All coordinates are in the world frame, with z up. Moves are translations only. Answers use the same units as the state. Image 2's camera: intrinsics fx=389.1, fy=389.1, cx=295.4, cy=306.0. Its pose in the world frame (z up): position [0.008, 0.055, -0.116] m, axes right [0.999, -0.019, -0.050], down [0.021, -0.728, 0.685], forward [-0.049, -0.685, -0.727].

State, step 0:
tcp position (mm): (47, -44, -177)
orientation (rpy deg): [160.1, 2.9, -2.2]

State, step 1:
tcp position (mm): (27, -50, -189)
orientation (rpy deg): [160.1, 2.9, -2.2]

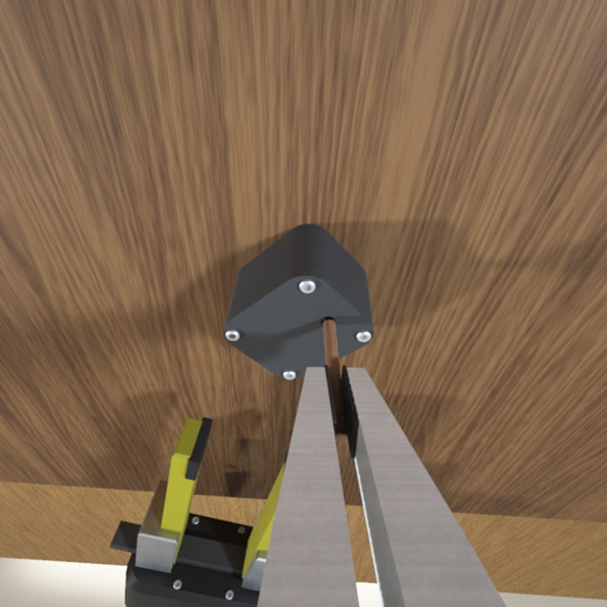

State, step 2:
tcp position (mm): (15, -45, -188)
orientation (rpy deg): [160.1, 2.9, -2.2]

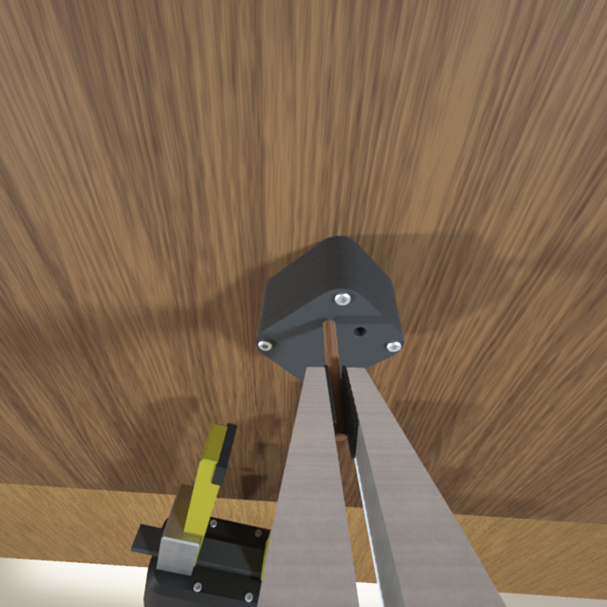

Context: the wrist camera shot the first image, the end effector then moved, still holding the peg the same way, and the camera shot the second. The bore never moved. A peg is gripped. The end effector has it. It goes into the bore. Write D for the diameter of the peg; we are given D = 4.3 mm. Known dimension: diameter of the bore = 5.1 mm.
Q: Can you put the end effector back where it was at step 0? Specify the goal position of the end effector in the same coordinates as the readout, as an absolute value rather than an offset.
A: (47, -44, -177)
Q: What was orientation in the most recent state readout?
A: [160.1, 2.9, -2.2]
